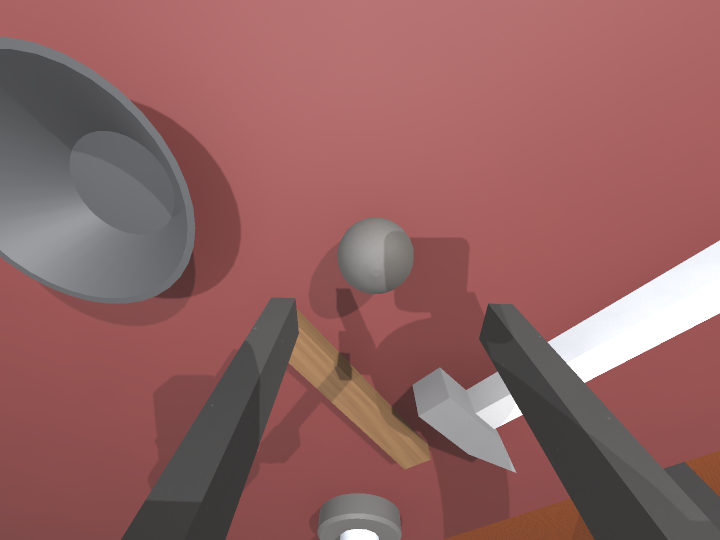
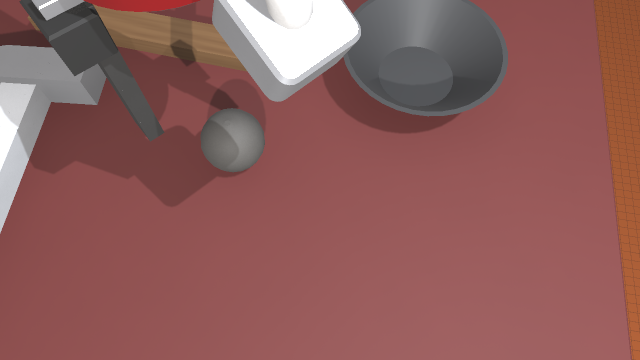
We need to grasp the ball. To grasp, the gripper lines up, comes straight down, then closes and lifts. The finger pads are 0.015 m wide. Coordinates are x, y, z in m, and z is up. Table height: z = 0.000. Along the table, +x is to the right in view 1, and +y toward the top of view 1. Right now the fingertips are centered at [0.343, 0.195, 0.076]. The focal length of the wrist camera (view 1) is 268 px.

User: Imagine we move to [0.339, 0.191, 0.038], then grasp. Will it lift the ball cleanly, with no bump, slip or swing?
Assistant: No

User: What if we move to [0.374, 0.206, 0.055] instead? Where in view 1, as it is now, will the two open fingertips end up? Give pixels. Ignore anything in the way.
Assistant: [381, 263] and [543, 268]

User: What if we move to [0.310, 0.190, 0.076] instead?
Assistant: [208, 324] and [388, 329]

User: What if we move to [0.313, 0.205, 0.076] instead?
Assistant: [206, 289] and [399, 294]

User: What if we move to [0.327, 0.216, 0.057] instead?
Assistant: [263, 239] and [432, 244]
